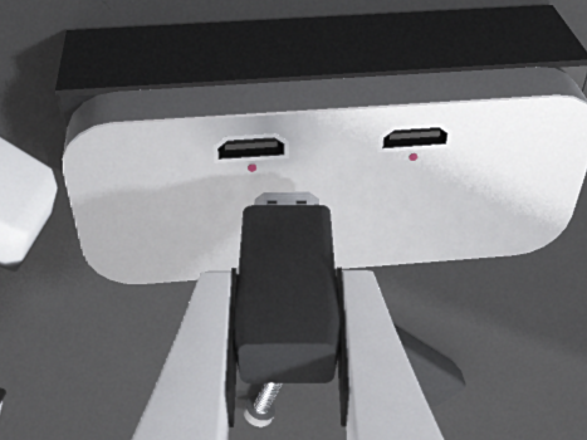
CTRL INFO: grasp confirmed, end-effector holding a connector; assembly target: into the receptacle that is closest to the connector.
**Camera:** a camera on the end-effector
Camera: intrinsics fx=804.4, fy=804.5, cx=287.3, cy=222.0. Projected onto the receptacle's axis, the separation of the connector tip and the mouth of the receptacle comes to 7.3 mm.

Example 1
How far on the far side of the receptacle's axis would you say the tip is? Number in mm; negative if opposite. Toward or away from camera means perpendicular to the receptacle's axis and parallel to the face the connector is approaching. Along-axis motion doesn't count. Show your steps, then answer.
Tip at [286, 200], receptacle at [251, 148]
Gap along the axis ≈ 7.3 mm
Pushed straight in, it lands at [283, 178]
Its miss has a component of 35.0 px further from the camera
Scale that way ≈ 3.57 px/mm
Offset = 35.0 / 3.57 = 9.8 mm
So: 9.8
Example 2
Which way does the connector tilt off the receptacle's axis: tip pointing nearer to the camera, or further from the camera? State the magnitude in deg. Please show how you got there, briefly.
If it were straight, the connector would be seen about 41° from end-on
It's seen about 34° from end-on
Its tail end leans 41 - 34 = 7° nearer to the camera, so its tip points further from the camera
So: 7° further
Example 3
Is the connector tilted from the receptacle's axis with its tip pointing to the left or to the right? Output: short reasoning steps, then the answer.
Tip at [286, 200]
30 mm back along its center line: [286, 289]
If it were straight, that would be at [303, 303]
The difference has a component of 14.6 px to the left
At about 5.31 px/mm, that's 14.6 / 5.31 = 2.7 mm
Its tail end leans asin(2.7 / 30) = 5° that way, so its tip points to the right
So: Right
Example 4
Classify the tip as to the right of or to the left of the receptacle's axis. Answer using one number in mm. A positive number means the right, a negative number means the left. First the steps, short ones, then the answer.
Tip at [286, 200], receptacle at [251, 148]
Gap along the axis ≈ 7.3 mm
Pushed straight in, it lands at [283, 178]
Its miss has a component of 27.2 px to the right
Scale that way ≈ 4.55 px/mm
Offset = 27.2 / 4.55 = 6.0 mm
So: 6.0
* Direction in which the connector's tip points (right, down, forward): [0.00, -0.58, 0.82]
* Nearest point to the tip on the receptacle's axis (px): [253, 169]
